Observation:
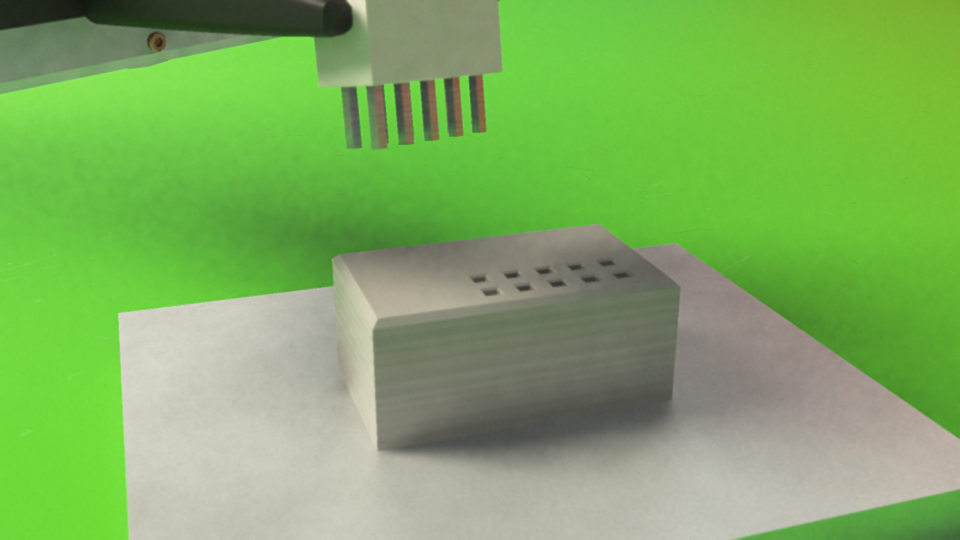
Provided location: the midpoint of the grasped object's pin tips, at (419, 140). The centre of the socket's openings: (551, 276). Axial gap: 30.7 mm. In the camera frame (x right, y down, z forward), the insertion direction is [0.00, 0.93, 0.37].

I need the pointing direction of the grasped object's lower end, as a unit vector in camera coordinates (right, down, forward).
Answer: [0.07, 0.98, 0.21]
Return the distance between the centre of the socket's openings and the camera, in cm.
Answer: 24.6 cm
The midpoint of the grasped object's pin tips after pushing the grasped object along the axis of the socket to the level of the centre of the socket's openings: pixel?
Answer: (422, 266)
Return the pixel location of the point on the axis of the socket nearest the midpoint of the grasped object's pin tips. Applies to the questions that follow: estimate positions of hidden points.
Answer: (555, 147)
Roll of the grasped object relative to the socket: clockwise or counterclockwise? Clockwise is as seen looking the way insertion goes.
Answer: counterclockwise
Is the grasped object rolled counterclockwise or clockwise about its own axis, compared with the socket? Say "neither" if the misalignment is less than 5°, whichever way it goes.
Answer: counterclockwise
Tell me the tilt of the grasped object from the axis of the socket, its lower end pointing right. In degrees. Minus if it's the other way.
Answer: +4
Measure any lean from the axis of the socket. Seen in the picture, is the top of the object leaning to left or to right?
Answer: left
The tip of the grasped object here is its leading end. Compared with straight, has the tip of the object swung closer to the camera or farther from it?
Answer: closer
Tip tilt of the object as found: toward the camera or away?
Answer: As found, the tip is tilted 10° toward the camera.
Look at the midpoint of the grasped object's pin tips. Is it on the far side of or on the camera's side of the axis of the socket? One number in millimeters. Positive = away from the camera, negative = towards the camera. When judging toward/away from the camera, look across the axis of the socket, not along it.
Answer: +6
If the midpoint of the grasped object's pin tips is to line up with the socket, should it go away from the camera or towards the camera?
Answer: towards
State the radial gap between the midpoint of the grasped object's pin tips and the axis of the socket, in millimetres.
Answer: 31
